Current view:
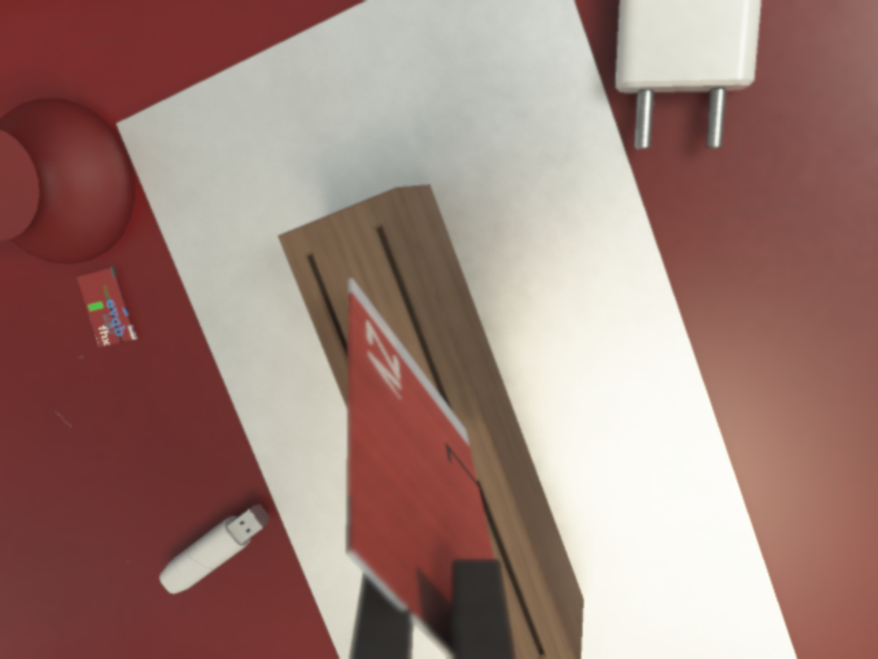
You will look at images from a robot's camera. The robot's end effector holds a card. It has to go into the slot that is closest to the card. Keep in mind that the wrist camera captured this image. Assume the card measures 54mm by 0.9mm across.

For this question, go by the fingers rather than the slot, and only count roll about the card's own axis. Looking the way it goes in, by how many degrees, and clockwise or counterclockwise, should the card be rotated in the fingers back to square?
It should be rotated 31.2° clockwise back to square.

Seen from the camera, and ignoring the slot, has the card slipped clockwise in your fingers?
No

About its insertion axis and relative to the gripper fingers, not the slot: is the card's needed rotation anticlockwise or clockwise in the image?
clockwise

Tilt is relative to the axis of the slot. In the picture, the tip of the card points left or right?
left

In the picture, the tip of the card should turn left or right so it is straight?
right

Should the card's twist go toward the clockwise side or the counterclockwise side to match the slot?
clockwise

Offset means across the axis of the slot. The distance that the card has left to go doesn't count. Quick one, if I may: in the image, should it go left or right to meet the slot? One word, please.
left

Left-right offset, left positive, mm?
-3 mm

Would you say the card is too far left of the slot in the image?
No

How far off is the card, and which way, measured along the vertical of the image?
6 mm toward the bottom

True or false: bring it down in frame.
False

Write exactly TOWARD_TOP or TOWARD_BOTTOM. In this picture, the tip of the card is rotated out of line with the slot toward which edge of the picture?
TOWARD_TOP
